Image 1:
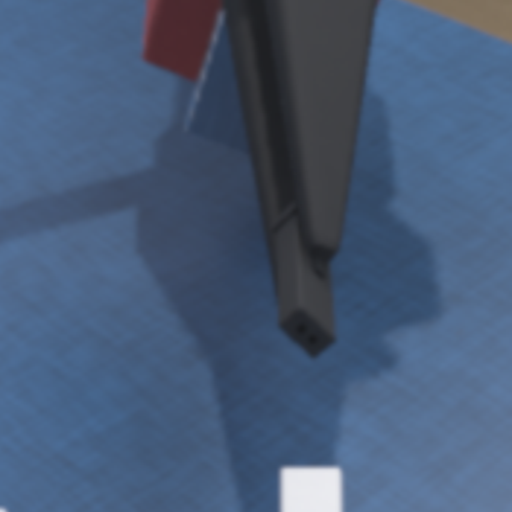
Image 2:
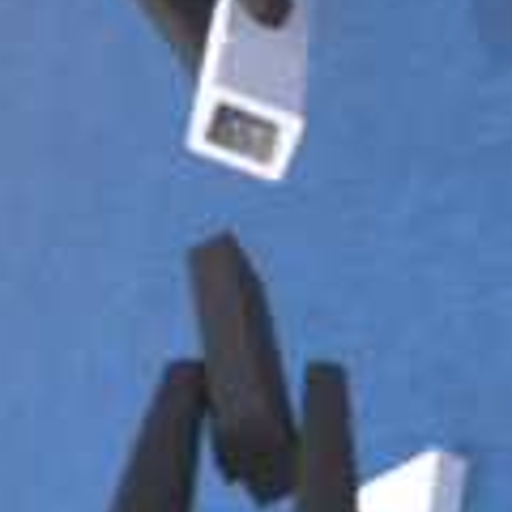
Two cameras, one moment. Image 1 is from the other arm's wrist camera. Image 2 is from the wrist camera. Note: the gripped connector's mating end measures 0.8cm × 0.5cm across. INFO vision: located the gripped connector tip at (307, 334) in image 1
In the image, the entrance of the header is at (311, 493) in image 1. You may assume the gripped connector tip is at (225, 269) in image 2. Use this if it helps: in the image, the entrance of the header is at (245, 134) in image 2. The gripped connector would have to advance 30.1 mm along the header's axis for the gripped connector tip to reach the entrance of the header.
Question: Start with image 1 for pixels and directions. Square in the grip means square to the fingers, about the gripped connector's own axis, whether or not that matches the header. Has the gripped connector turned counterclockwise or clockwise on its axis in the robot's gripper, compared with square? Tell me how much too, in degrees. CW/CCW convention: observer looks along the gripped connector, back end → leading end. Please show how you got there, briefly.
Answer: Across its leading end, its midline runs from (295, 344) to (319, 324)
Square in the fingers, that would run from (301, 348) to (313, 320)
So it's rolled about 25° counterclockwise
Final answer: Counterclockwise, 25 degrees
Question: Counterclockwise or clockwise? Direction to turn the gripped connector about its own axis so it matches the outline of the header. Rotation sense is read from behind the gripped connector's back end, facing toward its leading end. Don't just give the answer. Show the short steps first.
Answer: Across its leading end, its midline runs from (295, 344) to (319, 324)
Matched to the header, that would run from (290, 334) to (323, 334)
So it's rolled about 43° clockwise
Final answer: Counterclockwise
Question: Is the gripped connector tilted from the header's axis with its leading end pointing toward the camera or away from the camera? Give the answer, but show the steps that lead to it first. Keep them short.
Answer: Leading end at (307, 334)
20 mm back along its center line: (304, 263)
If it were straight, that would be at (305, 241)
The difference has a component of 19.9 px away from the camera
At about 5.22 px/mm, that's 19.9 / 5.22 = 3.8 mm
Its back end leans asin(3.8 / 20) = 11° that way, so its leading end points toward the camera
Final answer: Toward
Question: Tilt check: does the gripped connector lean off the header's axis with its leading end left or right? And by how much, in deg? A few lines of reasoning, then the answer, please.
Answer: Leading end at (307, 334)
20 mm back along its center line: (304, 263)
If it were straight, that would be at (305, 241)
The difference has a component of 1.9 px left
At about 6.24 px/mm, that's 1.9 / 6.24 = 0.3 mm
Its back end leans asin(0.3 / 20) = 1° that way, so its leading end points right
Final answer: Right, 1 degree
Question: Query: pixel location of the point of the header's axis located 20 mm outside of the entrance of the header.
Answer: (309, 385)
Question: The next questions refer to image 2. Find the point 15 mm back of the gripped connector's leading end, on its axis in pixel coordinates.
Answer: (243, 360)
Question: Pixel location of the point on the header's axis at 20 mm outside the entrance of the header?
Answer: (232, 220)
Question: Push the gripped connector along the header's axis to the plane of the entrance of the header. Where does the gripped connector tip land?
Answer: (245, 132)
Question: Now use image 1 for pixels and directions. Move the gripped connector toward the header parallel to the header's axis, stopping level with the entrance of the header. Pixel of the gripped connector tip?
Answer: (310, 493)
